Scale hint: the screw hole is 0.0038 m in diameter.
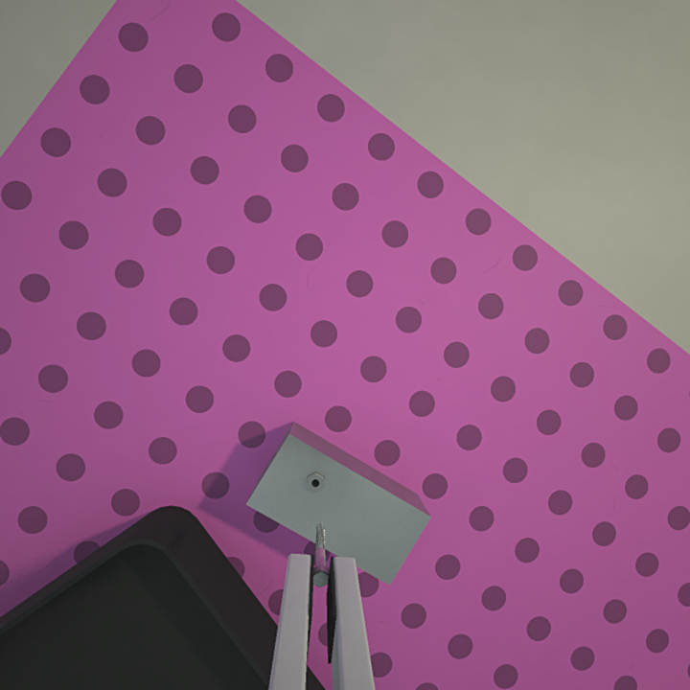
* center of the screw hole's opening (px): [315, 483]
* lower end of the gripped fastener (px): [320, 527]
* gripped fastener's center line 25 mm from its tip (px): [320, 577]
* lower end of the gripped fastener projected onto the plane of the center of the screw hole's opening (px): [320, 479]
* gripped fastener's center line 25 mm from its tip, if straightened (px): [319, 575]

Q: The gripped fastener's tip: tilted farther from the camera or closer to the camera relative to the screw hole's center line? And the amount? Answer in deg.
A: closer, 1°

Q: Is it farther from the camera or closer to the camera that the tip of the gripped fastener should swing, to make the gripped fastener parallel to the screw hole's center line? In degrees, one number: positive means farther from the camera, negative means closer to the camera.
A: 1

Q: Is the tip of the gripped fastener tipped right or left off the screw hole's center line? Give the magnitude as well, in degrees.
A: left, 1°

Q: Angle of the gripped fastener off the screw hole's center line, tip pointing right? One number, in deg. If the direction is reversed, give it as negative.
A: -1

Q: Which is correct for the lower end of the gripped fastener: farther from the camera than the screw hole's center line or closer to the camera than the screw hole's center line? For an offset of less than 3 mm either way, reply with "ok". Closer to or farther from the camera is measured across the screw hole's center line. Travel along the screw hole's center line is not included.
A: ok

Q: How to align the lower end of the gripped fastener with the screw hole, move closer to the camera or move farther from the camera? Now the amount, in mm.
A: farther, 1.6 mm

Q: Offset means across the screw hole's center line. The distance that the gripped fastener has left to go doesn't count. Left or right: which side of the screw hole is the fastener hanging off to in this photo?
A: right

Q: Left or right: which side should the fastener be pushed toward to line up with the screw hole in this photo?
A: left
